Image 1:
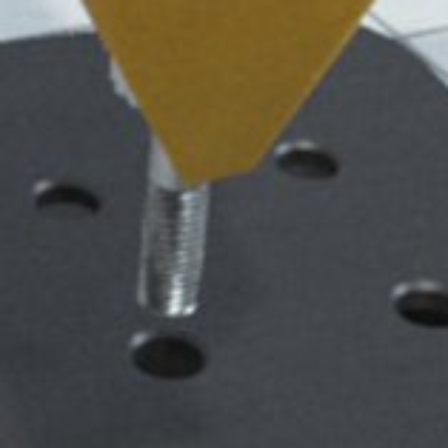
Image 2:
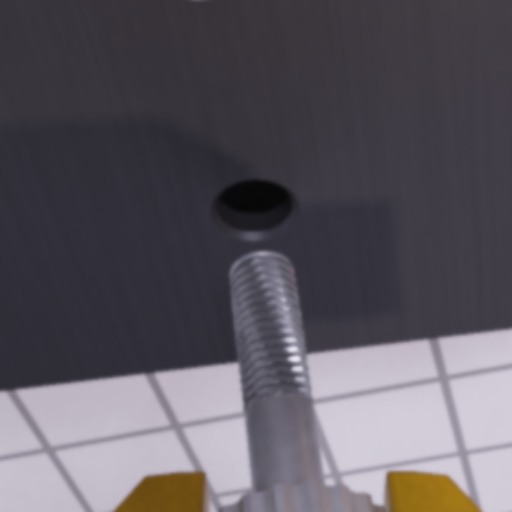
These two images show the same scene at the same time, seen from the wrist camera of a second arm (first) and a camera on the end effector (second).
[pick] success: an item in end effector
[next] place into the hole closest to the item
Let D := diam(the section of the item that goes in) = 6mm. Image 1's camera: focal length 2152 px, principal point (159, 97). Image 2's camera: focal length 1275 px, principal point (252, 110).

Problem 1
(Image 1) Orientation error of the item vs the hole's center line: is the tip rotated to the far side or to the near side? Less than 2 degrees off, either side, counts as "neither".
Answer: Far side
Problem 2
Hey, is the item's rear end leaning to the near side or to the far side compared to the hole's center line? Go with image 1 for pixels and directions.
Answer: Near side
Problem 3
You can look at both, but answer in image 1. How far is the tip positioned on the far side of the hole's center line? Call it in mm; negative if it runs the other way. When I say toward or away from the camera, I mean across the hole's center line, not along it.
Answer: -0.5
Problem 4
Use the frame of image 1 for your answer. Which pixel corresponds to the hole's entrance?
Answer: (168, 353)
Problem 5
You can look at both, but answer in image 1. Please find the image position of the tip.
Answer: (167, 300)
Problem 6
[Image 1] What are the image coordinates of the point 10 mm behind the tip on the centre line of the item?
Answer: (175, 218)
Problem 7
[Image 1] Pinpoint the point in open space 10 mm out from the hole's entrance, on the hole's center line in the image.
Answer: (176, 271)
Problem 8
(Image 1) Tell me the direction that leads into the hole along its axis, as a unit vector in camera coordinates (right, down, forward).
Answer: [-0.07, 0.86, 0.50]
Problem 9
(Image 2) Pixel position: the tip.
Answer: (261, 270)
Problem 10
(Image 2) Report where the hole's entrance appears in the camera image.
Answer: (254, 210)
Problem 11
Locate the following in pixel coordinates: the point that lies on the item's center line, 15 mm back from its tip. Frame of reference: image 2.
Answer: (279, 410)
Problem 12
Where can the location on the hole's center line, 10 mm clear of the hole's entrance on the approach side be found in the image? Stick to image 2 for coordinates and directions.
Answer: (259, 292)
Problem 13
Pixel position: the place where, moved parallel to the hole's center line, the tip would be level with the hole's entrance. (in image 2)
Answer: (258, 215)
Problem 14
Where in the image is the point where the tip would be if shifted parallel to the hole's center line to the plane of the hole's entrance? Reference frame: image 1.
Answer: (162, 356)
